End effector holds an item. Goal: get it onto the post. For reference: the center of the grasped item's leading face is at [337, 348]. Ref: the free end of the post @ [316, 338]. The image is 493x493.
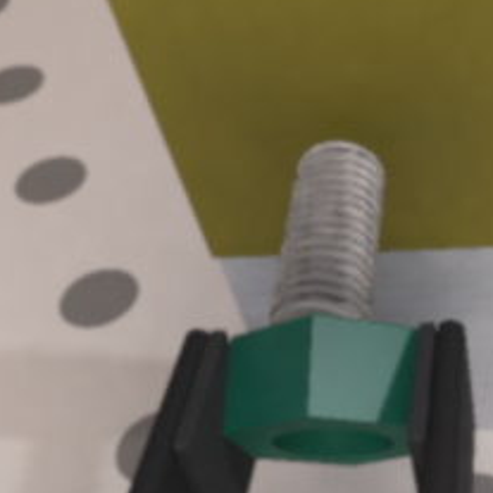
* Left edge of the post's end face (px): [270, 332]
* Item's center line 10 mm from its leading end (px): [334, 417]
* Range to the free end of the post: 16.3 cm
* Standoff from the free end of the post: 12 mm
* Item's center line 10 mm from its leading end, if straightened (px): [329, 407]
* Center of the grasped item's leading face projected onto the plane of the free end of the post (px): [345, 286]
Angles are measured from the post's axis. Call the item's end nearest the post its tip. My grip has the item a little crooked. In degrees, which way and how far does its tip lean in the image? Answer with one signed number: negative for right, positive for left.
5°
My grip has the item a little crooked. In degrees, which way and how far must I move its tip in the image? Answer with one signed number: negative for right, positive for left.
-5°
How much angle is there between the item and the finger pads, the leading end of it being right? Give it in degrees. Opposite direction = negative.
0
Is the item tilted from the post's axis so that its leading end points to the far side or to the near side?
Near side
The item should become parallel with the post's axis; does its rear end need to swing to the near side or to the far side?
Near side
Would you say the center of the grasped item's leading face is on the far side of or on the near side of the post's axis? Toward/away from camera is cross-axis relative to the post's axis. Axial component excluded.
Near side
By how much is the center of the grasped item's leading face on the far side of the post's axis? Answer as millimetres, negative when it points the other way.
-13
